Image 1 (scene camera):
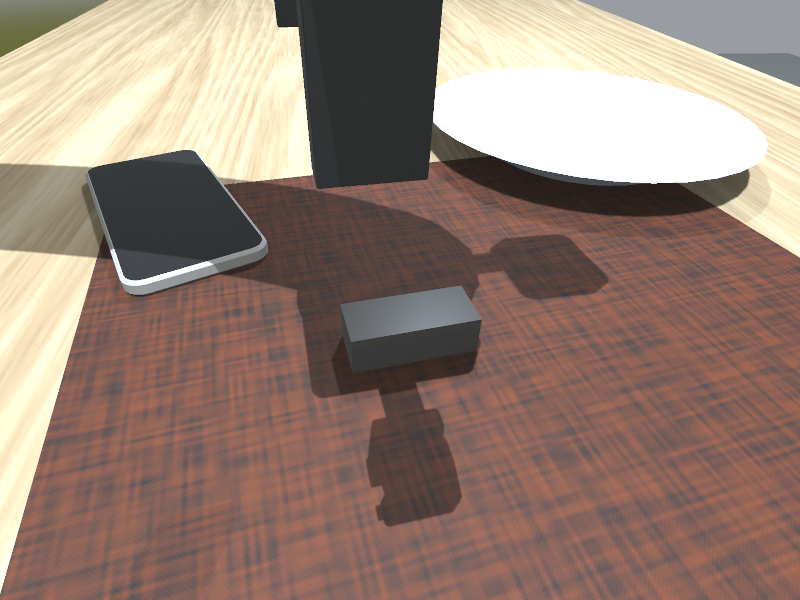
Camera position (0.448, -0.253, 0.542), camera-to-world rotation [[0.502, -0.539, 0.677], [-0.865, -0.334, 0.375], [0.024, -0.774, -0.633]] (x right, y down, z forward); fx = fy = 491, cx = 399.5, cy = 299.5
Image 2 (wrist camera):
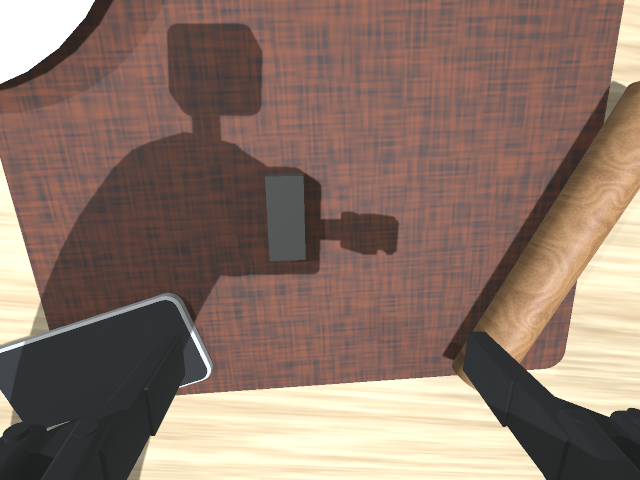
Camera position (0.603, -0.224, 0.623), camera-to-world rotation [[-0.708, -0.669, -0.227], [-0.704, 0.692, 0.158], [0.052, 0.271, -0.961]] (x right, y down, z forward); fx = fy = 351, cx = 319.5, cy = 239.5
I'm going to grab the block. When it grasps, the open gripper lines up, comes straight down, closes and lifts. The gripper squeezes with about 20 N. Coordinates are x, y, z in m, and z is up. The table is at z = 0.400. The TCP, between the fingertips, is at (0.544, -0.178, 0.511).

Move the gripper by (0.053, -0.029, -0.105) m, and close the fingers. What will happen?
It's held firmly, and lifts cleanly.

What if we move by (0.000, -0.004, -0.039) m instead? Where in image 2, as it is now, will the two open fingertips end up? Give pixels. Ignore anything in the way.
(216, 299) and (435, 298)

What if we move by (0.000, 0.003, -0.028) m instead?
(199, 321) and (431, 319)

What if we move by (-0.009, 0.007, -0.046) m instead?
(219, 320) and (424, 318)
